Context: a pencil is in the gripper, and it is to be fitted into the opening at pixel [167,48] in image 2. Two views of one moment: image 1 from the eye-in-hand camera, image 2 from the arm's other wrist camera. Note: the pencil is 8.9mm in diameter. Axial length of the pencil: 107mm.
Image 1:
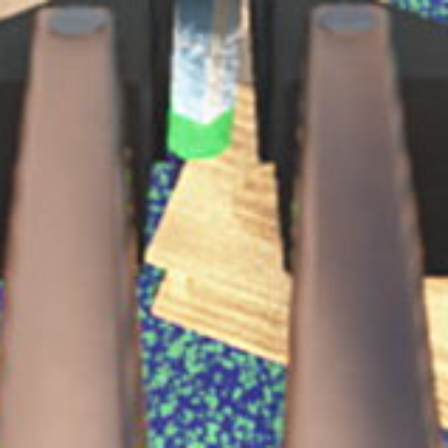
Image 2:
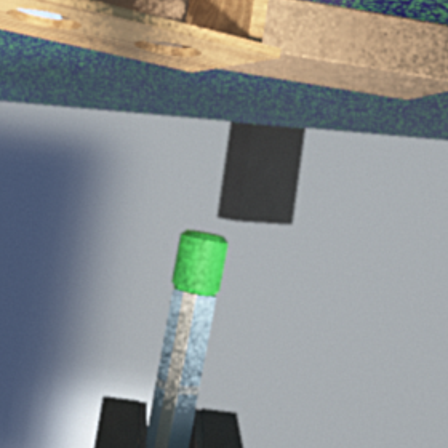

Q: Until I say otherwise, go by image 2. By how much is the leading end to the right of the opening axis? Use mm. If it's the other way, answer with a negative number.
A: 12.0
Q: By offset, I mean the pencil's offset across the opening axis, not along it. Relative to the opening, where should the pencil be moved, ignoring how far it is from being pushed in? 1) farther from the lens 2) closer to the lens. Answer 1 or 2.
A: 1
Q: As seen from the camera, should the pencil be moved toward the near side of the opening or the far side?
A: far
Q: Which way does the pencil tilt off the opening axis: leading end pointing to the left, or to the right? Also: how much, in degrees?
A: 2° right
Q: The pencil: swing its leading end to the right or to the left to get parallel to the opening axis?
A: Left
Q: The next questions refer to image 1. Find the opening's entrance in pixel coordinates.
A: (272, 203)
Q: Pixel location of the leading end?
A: (199, 135)
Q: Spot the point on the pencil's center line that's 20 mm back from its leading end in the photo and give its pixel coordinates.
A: (204, 54)
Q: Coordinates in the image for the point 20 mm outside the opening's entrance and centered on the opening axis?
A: (276, 140)
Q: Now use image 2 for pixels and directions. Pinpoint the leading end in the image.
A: (205, 232)
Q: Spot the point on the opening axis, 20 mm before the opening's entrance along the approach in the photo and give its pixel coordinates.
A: (152, 151)
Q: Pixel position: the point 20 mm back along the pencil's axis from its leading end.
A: (184, 342)
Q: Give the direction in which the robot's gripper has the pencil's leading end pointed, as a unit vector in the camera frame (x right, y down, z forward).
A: [0.19, -0.98, 0.06]
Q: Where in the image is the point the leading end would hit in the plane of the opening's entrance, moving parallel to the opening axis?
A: (231, 52)
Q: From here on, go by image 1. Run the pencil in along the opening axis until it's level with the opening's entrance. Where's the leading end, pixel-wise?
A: (202, 244)
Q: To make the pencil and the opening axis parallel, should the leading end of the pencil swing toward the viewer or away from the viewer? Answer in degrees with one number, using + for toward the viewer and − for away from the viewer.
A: 0
